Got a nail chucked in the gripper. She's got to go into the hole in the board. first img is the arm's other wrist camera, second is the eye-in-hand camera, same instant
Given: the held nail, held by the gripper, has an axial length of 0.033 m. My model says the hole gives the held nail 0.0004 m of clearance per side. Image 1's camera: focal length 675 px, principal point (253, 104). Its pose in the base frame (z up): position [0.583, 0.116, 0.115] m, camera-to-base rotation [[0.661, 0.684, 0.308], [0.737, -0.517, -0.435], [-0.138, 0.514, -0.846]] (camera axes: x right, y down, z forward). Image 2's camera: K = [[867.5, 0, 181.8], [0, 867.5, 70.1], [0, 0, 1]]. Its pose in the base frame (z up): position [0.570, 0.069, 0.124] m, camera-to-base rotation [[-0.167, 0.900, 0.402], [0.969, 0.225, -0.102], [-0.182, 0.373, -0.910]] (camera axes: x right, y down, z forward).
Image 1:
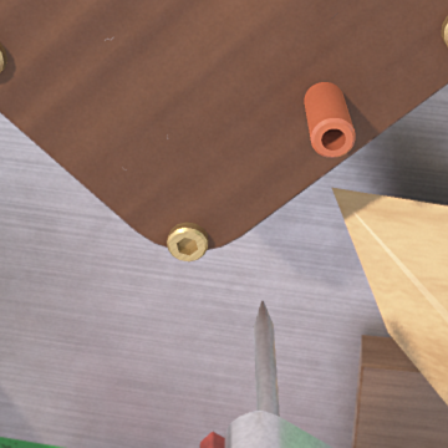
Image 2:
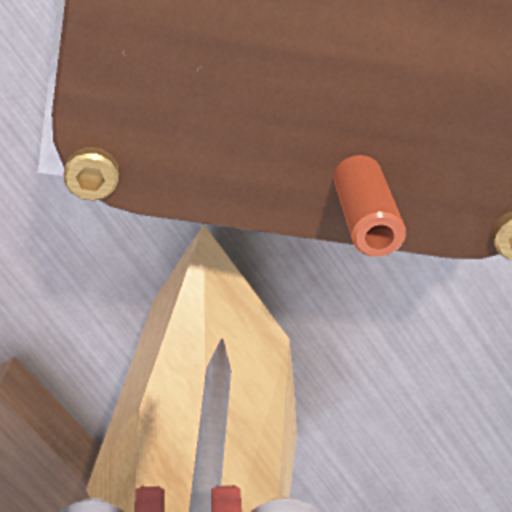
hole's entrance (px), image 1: (333, 139)
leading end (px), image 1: (262, 301)
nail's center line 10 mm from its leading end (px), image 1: (266, 379)
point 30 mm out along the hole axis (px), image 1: (372, 300)
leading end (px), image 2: (222, 339)
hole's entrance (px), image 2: (379, 237)
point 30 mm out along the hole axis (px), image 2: (466, 477)
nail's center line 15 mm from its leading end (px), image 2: (205, 493)
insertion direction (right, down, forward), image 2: [0.00, -0.41, 0.91]
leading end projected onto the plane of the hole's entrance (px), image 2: (216, 254)
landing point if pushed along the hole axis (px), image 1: (261, 236)
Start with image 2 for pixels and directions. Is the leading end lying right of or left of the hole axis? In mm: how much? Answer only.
left, 17 mm
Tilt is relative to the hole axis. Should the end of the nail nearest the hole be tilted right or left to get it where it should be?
left
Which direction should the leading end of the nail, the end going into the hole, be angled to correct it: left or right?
left
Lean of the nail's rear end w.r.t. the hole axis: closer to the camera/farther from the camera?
farther
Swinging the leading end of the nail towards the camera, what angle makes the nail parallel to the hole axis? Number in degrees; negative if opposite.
-6
